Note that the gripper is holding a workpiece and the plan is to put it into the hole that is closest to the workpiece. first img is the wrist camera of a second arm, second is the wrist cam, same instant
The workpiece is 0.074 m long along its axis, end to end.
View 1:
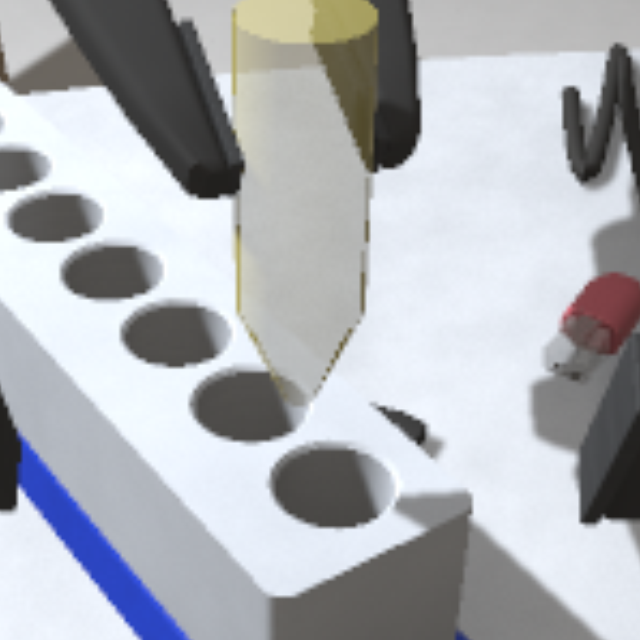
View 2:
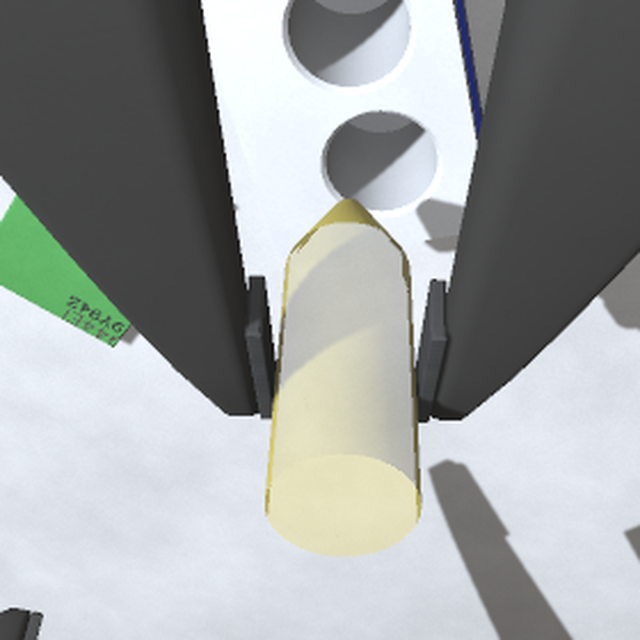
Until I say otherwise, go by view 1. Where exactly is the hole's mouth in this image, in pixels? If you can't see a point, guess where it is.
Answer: (335, 482)
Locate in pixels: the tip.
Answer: (299, 396)
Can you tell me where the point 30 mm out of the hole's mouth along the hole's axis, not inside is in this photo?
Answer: (339, 355)
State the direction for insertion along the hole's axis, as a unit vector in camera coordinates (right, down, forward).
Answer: [-0.02, 0.72, 0.69]
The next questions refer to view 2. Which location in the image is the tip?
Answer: (349, 210)
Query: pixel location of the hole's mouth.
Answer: (381, 166)
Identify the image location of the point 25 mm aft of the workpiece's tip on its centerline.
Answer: (347, 292)
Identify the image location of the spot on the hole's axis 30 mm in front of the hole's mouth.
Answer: (383, 252)
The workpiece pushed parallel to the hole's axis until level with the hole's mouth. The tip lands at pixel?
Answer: (350, 153)
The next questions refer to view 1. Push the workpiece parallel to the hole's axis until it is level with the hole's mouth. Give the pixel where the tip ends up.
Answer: (297, 481)
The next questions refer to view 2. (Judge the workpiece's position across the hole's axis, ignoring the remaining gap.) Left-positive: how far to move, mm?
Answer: -6 mm
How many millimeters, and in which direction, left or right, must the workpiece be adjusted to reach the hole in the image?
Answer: 6 mm, right
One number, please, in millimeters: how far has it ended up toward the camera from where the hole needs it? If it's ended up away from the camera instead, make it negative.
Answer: +3 mm
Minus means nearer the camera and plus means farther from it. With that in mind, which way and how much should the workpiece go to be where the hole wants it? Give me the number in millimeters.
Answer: +3 mm
